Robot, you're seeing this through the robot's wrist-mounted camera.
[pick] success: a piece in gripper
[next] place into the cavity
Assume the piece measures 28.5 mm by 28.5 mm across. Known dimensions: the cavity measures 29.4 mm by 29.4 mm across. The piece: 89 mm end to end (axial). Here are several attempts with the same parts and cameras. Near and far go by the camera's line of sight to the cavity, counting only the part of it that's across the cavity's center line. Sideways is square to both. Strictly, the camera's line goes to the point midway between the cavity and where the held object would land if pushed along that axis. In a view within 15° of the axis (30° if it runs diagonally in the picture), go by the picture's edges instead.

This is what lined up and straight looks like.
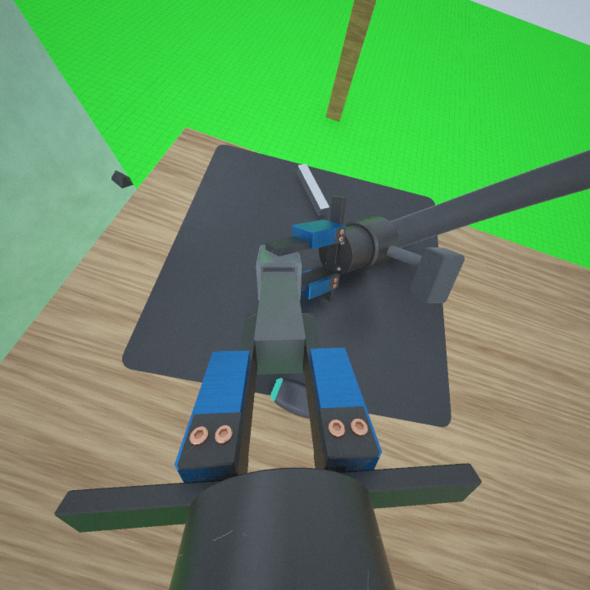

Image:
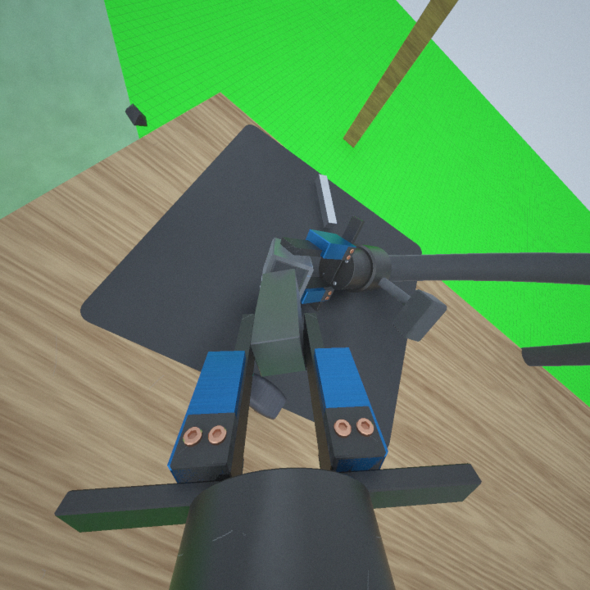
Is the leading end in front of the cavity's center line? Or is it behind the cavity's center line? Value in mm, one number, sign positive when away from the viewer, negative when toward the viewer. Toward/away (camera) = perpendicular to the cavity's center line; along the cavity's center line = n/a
1.2

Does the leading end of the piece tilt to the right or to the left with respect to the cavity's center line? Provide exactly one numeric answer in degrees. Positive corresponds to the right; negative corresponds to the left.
1

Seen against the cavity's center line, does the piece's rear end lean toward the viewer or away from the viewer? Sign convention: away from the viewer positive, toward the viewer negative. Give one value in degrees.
1
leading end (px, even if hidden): (282,284)
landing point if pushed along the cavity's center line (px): (281,281)
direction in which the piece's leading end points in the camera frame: [-0.03, -0.52, 0.85]
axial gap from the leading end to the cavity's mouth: 6.5 mm

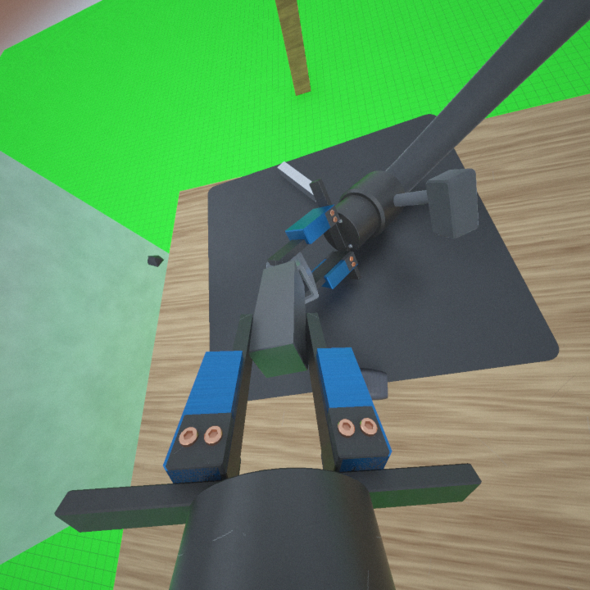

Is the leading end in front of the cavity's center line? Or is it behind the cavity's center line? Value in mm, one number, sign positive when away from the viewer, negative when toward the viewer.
-19.2

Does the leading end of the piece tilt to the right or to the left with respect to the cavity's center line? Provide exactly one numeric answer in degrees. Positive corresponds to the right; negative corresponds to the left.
5

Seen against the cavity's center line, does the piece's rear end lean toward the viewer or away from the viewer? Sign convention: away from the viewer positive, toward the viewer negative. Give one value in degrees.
8
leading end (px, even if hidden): (284,277)
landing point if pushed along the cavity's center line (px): (284,273)
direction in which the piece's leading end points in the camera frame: [0.01, -0.63, 0.78]
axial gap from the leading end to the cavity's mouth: 8.9 mm

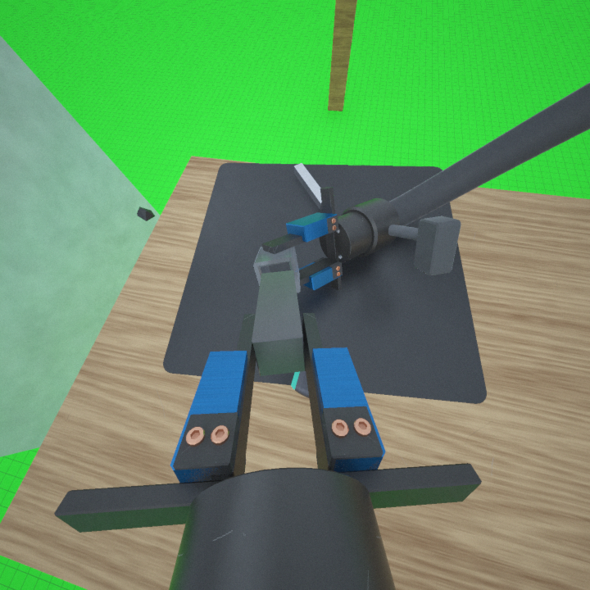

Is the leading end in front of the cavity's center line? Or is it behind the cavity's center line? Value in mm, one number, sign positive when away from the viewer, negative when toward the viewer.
-4.4

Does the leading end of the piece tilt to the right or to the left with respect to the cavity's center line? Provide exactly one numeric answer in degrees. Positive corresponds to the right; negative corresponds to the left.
-3

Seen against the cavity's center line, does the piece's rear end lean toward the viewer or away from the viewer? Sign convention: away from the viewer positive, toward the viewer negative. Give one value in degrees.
0
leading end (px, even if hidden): (279,285)
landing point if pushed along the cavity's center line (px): (280,274)
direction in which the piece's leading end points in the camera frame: [-0.07, -0.51, 0.86]
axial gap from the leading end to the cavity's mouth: 23.2 mm

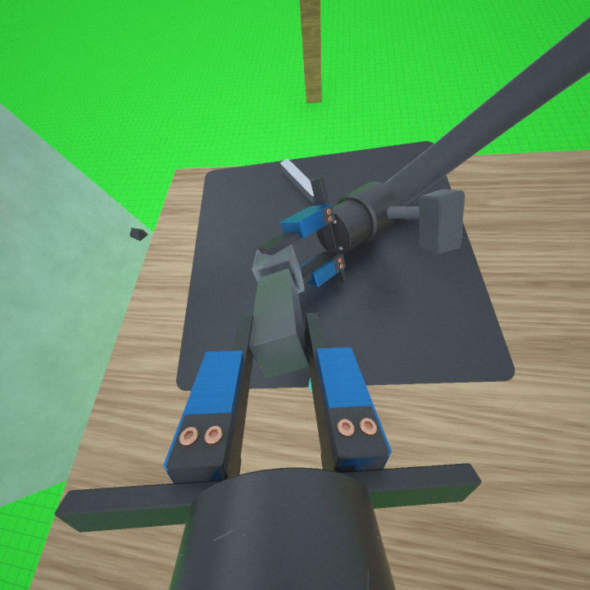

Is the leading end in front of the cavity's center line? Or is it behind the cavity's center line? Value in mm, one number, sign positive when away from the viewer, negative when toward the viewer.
-0.2

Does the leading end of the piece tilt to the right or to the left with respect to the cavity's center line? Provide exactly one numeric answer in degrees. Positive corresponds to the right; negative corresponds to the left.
0

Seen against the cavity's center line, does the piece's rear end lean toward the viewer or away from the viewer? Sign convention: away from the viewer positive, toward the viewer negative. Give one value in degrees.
0
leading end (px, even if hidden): (279,286)
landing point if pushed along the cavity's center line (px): (279,279)
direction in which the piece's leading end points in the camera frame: [-0.07, -0.50, 0.86]
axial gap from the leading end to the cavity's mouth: 13.6 mm

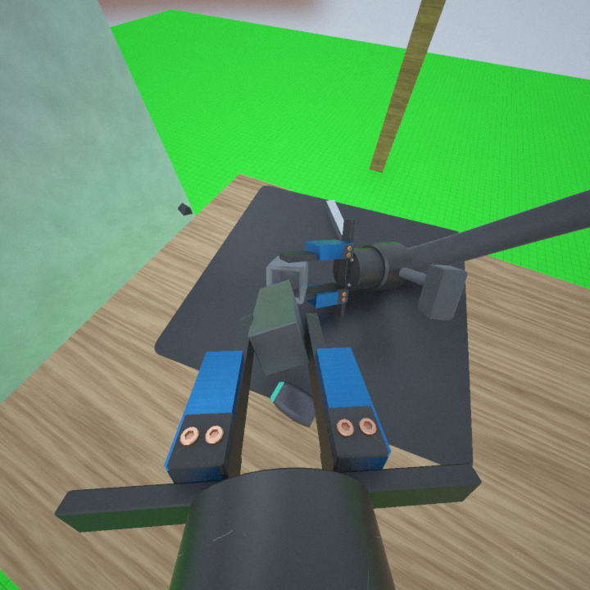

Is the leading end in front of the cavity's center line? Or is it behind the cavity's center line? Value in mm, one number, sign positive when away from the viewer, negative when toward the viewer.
1.9

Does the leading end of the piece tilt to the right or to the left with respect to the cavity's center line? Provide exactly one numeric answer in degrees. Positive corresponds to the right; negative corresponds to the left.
-10

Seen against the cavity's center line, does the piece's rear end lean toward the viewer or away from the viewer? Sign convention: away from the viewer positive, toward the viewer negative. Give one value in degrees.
-7
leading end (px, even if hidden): (279,297)
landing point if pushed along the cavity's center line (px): (285,286)
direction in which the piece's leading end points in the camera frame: [-0.07, -0.33, 0.94]

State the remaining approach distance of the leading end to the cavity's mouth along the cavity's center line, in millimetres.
Can't tell exactly at this size: about 13 to 38 mm. A closer look would settle it.

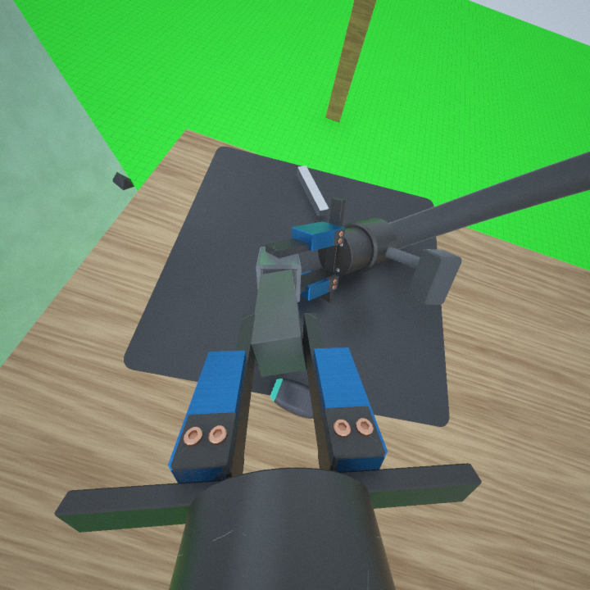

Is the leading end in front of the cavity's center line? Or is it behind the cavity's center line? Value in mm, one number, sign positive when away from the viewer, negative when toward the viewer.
-2.7

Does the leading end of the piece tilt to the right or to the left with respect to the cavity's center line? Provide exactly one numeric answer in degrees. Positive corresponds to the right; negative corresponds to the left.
0

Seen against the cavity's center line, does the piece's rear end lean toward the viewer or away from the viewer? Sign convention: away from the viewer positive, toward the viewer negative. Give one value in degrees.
0
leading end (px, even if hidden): (278,285)
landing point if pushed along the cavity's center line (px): (278,282)
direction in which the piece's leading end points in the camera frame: [-0.07, -0.51, 0.86]
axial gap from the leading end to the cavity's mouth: 6.8 mm
